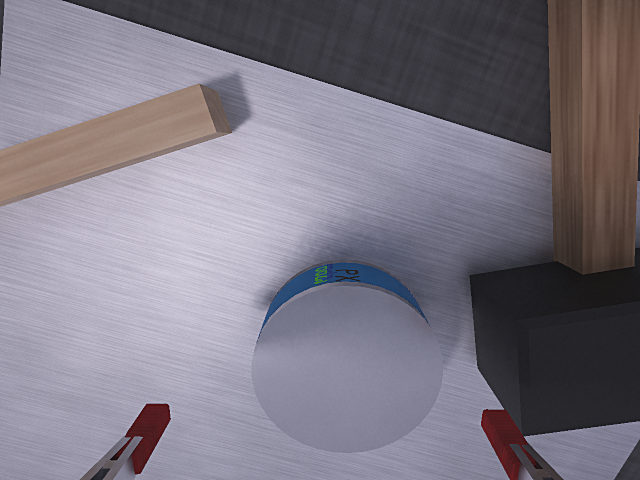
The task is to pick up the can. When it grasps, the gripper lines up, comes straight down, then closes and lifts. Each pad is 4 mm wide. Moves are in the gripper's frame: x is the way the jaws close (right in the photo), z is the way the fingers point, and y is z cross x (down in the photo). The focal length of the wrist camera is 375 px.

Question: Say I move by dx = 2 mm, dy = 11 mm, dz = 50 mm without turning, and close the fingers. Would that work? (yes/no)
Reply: yes
